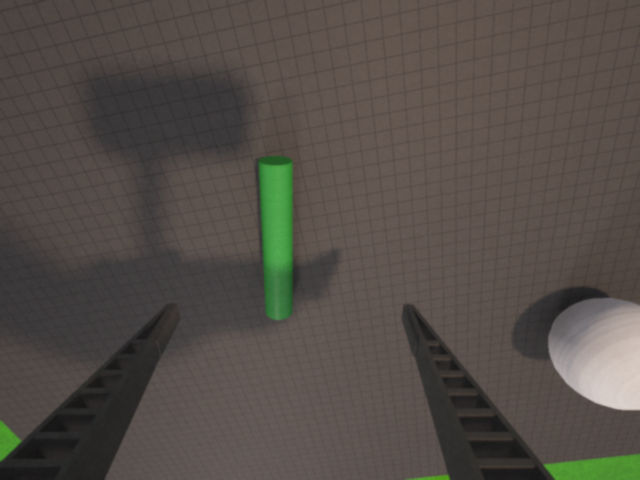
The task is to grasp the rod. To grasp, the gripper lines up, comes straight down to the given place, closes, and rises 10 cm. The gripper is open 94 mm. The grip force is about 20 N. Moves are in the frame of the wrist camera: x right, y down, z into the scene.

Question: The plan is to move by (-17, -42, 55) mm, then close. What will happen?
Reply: It's held firmly, and lifts cleanly.

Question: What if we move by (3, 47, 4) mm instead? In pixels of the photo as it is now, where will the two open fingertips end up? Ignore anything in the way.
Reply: (191, 417) and (407, 417)

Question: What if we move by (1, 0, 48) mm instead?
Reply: (216, 293) and (384, 294)

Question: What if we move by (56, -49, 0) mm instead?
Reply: (312, 193) and (534, 195)

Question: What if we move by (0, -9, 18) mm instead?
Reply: (194, 284) and (393, 285)
